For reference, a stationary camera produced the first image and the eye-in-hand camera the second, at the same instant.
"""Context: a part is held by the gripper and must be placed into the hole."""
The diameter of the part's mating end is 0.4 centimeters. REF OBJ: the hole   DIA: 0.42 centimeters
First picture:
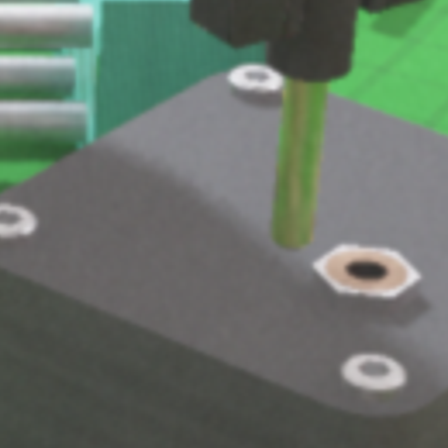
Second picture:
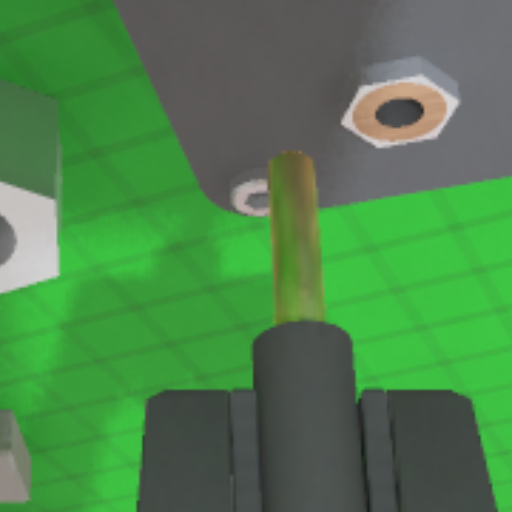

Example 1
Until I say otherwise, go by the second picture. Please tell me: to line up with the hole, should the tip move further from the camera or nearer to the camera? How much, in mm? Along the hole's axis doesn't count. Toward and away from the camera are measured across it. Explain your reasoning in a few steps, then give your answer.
The second picture: tip at (290, 161), hole at (399, 112)
The first picture: tip at (291, 242), hole at (366, 270)
Let g be the gap along the axis, d the offset away from the second picture's camera, and s the offset to the right in the second picture
s ≈ -9.5 mm
In the second picture it looks 2.8 mm out along the axis: 0.79 g + 0.61 d + 0.03 s = 2.8
In the first picture it looks 1.7 mm out along the axis: 0.88 g - 0.28 d + 0.39 s = 1.7
Solving: g = 5.5 mm, d = -2.1 mm
Answer: Further, 2.1 mm
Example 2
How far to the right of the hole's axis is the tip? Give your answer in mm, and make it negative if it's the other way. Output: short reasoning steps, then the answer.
Tip at (290, 161), hole at (399, 112)
Gap along the axis ≈ 5.5 mm
Pushed straight in, it lands at (287, 109)
Its miss has a component of 111.7 px to the left
Scale that way ≈ 11.75 px/mm
Offset = 111.7 / 11.75 = 9.5 mm
Answer: -9.5
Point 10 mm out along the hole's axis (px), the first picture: (378, 176)
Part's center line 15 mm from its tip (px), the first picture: (305, 94)
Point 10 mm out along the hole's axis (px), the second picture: (409, 208)
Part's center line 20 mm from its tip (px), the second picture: (303, 368)
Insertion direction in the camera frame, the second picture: [0.00, -0.86, 0.51]
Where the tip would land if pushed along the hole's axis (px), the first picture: (285, 294)
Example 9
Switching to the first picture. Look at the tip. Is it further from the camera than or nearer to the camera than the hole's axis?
Nearer
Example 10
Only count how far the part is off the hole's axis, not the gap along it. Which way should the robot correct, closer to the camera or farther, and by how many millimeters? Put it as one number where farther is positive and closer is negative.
+6.4 mm
